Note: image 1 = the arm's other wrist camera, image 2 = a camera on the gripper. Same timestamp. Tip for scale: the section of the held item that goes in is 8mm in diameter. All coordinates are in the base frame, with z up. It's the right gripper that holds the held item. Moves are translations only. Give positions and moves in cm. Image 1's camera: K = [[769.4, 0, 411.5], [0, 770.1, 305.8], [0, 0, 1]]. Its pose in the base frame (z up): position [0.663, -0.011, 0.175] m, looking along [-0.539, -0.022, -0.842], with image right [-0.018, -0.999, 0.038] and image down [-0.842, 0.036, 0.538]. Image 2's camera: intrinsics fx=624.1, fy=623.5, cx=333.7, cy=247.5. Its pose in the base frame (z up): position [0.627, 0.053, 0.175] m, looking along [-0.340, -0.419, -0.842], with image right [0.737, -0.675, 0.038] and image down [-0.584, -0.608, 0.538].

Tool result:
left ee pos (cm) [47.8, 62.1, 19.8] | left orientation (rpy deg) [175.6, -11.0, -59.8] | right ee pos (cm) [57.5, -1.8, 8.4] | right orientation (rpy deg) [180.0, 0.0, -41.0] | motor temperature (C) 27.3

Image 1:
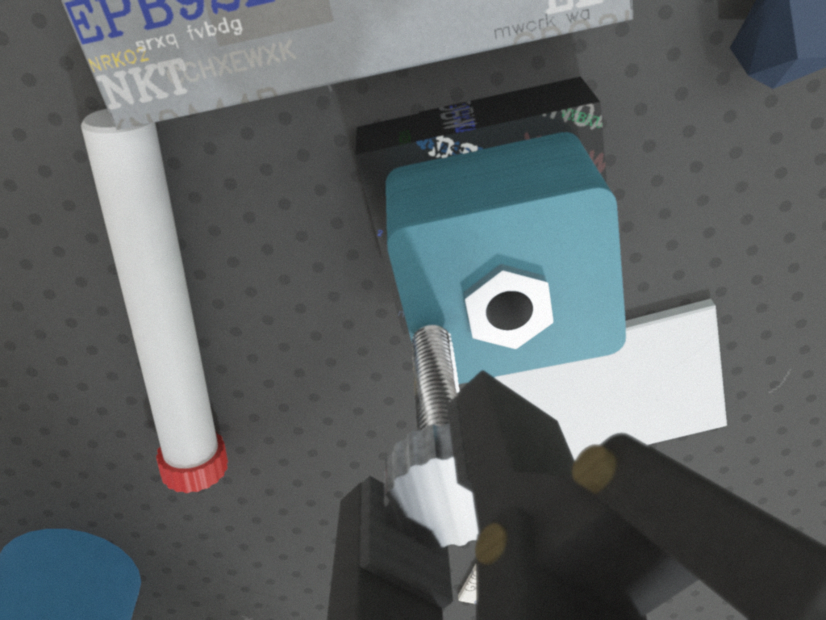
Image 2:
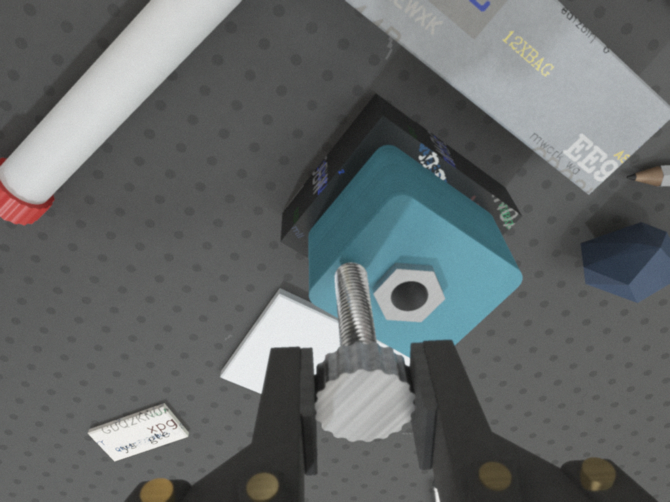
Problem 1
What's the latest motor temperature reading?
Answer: 27.3 C

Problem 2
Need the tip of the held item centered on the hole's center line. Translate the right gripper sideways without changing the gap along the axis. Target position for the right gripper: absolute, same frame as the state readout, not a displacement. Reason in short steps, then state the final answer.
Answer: Now at [57.5, -1.8, 8.4]
Move by [0.6, -1.5, 0.0]
x: 57.5 + 0.6 = 58.1
y: -1.8 - 1.5 = -3.3
z: 8.4 + 0.0 = 8.4
Final answer: [58.1, -3.3, 8.4]
